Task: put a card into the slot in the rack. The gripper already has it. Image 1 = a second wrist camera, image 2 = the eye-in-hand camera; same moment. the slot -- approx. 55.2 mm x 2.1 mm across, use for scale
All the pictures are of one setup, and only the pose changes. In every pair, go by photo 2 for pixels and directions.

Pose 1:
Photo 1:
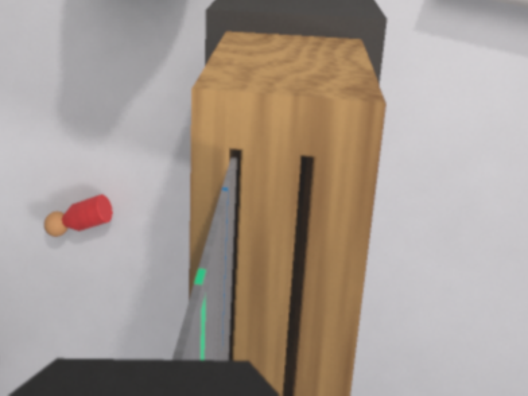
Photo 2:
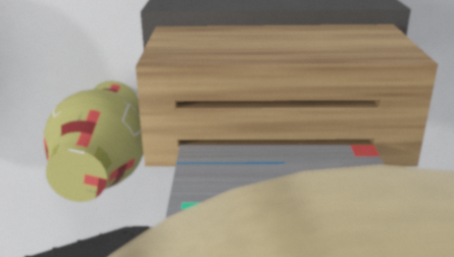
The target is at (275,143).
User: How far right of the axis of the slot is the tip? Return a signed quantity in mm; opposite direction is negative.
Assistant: 0.0

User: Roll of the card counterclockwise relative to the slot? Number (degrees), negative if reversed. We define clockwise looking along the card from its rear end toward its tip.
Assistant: 0

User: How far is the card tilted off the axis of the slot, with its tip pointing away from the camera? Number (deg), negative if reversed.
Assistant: 0

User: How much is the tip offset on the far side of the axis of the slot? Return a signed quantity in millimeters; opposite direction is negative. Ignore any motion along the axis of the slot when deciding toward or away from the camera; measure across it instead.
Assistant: 0.0

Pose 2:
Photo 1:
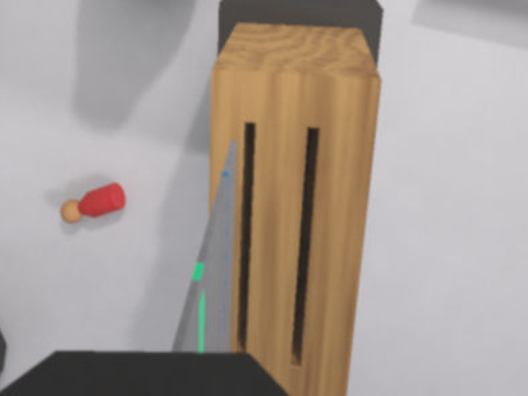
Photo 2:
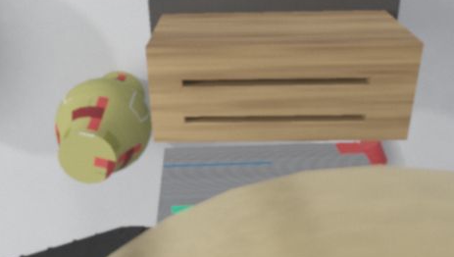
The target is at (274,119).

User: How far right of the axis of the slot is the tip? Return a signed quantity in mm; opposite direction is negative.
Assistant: -5.0

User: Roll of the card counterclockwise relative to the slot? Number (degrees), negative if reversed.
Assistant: 0

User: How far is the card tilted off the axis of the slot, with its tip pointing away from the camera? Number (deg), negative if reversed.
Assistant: -1

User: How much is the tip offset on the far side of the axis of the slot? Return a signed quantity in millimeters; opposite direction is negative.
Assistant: 0.4
